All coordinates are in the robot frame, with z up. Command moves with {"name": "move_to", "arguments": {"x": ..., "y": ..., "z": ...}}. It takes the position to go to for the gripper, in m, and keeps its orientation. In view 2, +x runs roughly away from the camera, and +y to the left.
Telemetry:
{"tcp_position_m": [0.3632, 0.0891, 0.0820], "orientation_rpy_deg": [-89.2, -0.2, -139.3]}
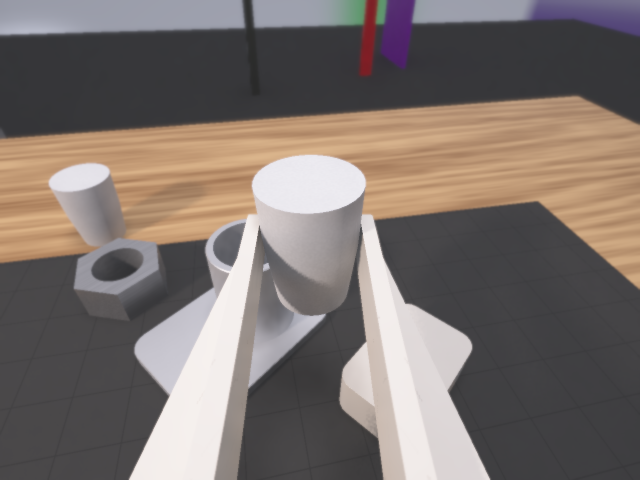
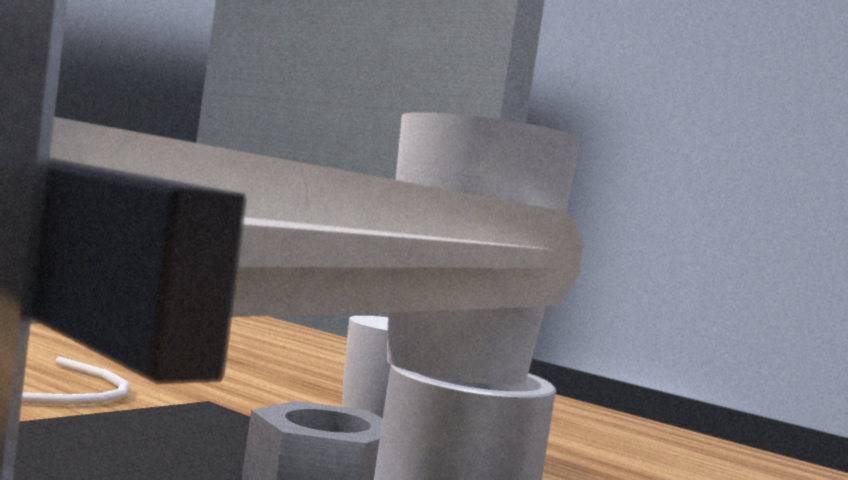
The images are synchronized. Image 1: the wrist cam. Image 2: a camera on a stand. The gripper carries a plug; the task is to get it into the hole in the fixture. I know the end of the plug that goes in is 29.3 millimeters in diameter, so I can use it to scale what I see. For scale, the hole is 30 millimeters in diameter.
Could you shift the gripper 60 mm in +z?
{"name": "move_to", "arguments": {"x": 0.3632, "y": 0.0891, "z": 0.1420}}

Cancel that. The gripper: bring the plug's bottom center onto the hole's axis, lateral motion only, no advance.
{"name": "move_to", "arguments": {"x": 0.4048, "y": 0.0818, "z": 0.0820}}

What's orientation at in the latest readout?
[-89.2, -0.2, -139.3]
